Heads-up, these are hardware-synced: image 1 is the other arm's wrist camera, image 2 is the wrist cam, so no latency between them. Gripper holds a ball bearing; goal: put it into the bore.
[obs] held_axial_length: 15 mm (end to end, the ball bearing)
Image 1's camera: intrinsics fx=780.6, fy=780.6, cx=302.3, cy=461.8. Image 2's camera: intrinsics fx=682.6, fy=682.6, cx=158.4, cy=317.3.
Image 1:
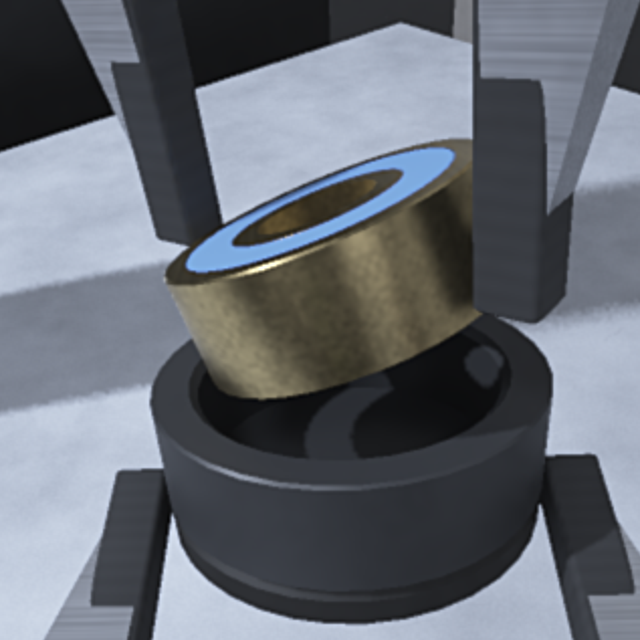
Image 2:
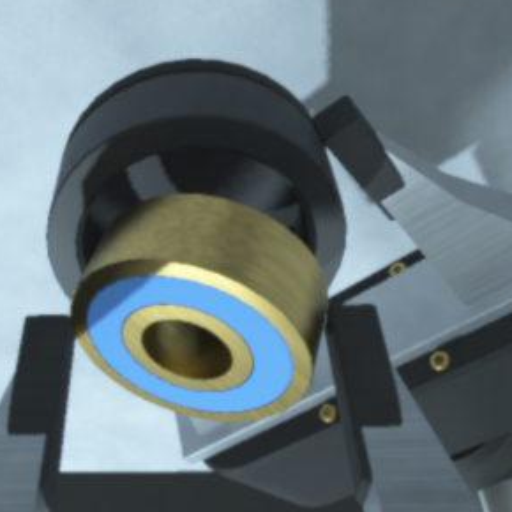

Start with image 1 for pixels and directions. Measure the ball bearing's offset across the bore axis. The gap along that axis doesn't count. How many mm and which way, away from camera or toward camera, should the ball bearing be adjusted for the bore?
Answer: 1.9 mm away from the camera.

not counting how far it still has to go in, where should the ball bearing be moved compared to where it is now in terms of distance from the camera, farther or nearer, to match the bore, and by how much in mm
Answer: farther, 1.9 mm

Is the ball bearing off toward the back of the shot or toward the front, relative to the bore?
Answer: Toward the front

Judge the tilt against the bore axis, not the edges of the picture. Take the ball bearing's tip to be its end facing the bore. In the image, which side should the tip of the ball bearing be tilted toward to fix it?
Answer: Left

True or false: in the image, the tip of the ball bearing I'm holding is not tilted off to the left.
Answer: True

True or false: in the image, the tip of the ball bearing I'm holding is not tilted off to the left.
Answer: True

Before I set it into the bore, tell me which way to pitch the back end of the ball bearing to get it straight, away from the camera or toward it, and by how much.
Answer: Toward the camera by 5°

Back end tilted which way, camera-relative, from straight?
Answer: Away from the camera.

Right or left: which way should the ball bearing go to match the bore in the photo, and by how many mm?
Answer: Left, 1.6 mm

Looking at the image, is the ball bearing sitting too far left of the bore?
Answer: No

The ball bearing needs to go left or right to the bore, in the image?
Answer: Left
